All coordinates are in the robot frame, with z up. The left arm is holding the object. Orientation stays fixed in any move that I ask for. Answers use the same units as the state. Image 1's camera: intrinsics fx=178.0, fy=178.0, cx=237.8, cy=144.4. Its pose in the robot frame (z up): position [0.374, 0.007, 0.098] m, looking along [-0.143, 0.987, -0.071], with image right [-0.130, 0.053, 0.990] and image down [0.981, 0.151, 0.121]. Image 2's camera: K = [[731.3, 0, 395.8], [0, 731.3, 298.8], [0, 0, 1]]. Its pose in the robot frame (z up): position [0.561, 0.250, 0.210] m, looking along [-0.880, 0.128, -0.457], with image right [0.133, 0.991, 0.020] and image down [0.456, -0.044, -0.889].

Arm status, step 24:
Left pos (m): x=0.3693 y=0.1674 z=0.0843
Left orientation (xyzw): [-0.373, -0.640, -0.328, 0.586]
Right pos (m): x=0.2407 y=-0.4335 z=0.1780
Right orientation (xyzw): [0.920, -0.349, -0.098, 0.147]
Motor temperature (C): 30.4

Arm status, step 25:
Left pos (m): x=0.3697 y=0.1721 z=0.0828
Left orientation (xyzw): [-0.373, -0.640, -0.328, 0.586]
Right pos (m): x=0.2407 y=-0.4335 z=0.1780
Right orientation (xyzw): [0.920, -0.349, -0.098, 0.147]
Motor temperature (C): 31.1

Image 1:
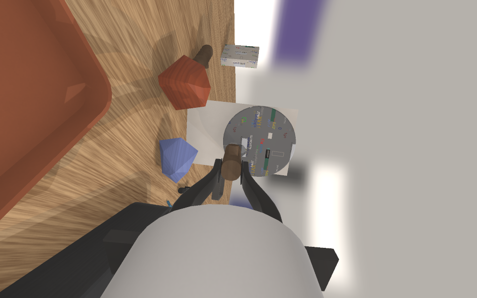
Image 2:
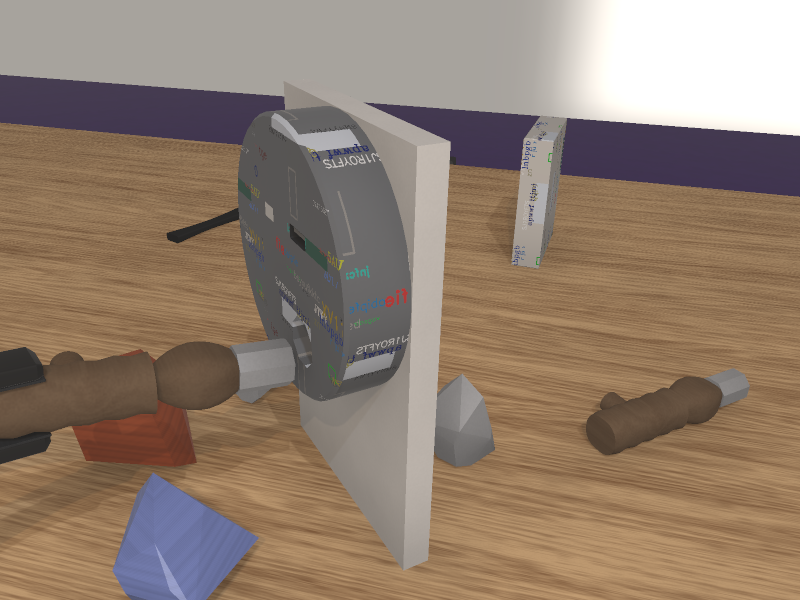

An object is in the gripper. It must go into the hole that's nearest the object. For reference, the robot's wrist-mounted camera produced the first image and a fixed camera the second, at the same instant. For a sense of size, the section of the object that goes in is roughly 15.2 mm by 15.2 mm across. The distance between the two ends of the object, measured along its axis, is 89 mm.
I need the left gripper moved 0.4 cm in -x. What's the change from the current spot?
x=-0.0040 y=0.0000 z=0.0000
